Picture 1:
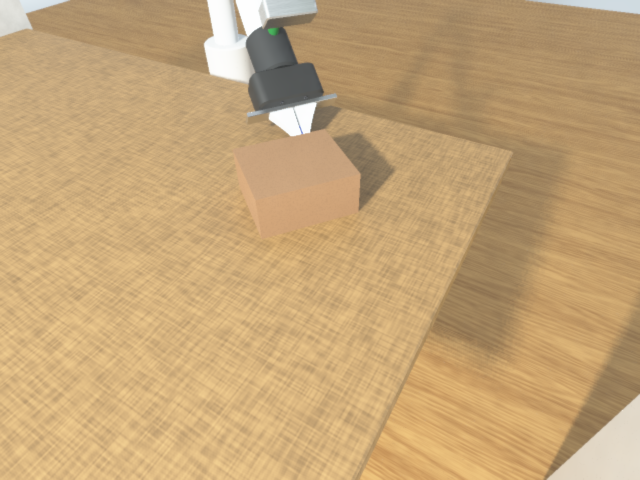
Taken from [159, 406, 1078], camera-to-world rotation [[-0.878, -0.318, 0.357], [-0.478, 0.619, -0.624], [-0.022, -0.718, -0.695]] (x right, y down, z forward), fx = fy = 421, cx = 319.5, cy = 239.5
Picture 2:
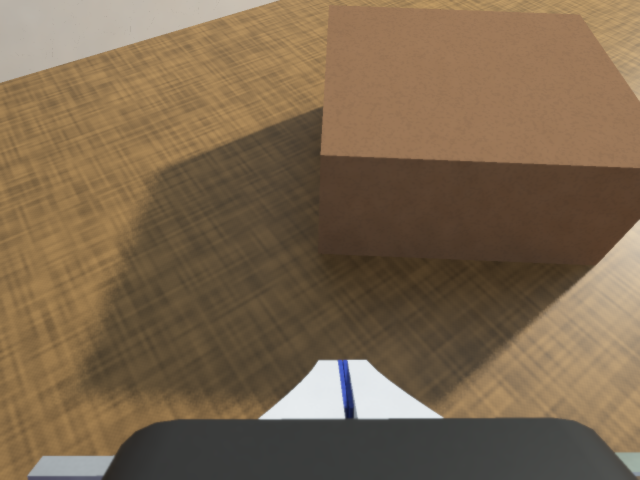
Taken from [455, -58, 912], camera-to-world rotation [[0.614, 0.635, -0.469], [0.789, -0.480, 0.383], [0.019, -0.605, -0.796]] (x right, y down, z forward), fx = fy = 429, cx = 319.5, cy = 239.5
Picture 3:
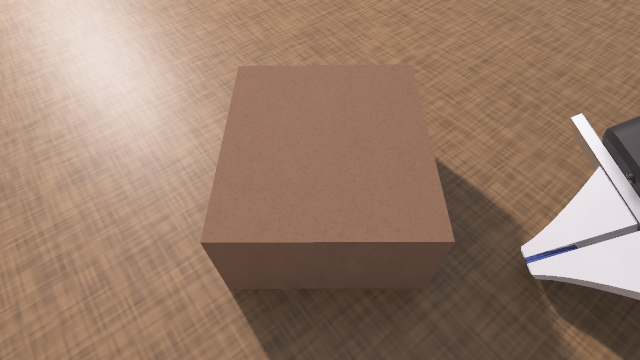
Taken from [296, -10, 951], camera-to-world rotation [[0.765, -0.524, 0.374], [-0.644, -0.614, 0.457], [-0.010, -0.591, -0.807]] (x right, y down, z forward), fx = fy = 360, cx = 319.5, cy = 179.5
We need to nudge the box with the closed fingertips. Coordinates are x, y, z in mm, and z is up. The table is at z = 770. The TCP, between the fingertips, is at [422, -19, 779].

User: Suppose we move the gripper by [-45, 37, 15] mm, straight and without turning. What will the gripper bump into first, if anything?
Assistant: The box
